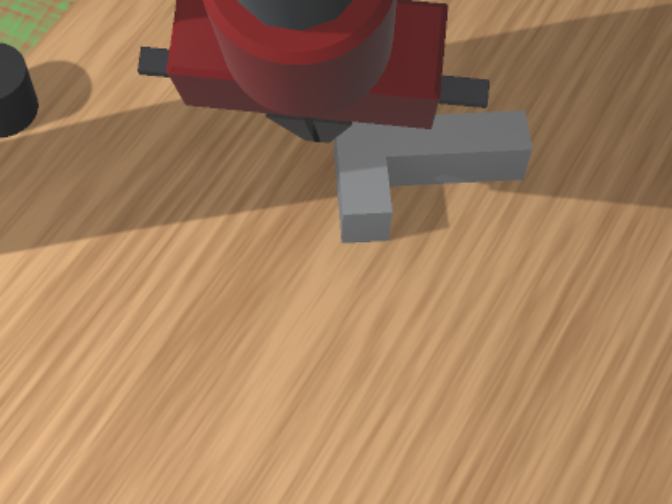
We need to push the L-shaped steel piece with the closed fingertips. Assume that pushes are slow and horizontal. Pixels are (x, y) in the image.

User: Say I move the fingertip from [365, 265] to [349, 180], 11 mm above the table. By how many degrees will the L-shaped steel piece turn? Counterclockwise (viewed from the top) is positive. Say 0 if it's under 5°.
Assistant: -26

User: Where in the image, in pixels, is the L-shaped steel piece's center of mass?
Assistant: [414, 162]

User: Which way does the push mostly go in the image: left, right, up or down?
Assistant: up
